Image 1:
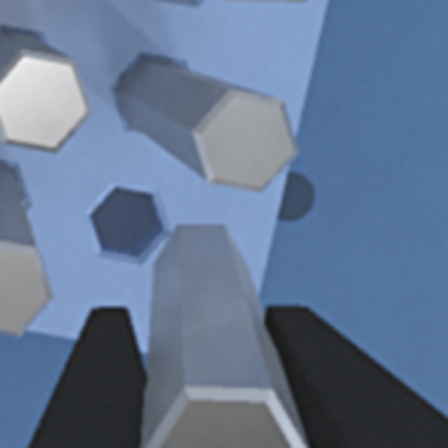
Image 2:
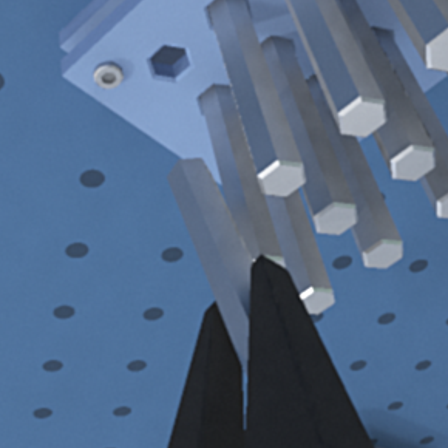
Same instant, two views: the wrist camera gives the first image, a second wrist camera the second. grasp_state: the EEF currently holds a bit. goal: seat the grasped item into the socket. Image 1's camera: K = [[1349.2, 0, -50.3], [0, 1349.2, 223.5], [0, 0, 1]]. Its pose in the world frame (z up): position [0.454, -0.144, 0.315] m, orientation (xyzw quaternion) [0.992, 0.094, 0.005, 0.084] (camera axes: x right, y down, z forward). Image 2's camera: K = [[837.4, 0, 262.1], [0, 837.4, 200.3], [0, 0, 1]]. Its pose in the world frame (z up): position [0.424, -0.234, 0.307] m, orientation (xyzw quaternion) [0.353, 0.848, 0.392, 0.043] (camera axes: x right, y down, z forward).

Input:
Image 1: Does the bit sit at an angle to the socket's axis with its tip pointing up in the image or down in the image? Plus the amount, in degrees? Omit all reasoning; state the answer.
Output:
1.5° down
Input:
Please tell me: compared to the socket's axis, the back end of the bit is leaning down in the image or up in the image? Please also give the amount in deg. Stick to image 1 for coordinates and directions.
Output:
1.5° up
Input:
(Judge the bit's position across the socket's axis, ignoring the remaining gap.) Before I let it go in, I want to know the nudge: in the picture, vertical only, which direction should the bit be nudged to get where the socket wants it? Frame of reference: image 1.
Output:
Down
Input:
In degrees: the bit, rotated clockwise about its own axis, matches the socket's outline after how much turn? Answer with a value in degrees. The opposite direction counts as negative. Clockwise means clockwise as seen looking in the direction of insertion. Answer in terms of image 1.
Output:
+11.3
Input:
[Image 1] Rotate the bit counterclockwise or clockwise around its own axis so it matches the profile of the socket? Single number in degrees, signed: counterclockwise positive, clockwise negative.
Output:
-11.3
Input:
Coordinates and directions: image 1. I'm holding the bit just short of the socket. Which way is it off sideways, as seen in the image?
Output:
Right.
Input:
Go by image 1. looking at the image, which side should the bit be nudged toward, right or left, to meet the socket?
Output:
left
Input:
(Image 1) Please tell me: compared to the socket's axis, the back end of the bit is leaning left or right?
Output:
Left
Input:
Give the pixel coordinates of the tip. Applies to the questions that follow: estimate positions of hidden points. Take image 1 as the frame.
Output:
(200, 262)
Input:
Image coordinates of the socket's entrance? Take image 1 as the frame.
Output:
(127, 222)
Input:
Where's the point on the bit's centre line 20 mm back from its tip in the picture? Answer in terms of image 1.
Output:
(207, 315)
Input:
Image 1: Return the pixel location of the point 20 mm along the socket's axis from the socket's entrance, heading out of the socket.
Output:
(157, 263)
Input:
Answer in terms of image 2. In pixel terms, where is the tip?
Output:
(188, 173)
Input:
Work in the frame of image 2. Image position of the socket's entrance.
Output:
(170, 63)
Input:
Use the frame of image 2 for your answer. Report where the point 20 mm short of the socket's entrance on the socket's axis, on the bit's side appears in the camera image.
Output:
(186, 138)
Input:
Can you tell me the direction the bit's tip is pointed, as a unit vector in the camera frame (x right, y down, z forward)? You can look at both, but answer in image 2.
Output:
[-0.32, -0.60, 0.74]
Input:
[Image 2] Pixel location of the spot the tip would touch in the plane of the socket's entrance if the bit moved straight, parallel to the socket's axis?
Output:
(167, 76)
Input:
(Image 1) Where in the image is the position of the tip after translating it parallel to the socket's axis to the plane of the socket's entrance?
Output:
(154, 211)
